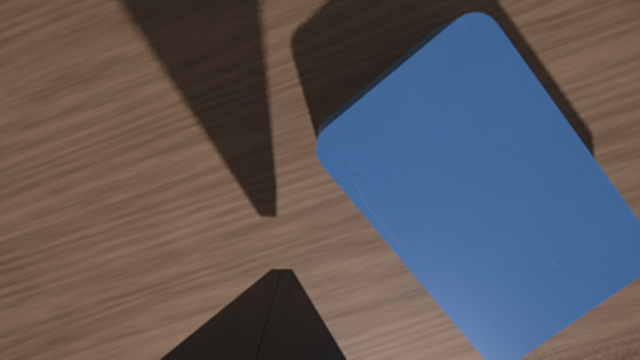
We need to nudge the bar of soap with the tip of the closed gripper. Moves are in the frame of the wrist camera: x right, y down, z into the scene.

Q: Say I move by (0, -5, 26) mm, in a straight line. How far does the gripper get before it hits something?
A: About 16 mm

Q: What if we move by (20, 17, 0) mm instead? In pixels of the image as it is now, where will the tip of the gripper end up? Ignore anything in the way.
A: (353, 339)
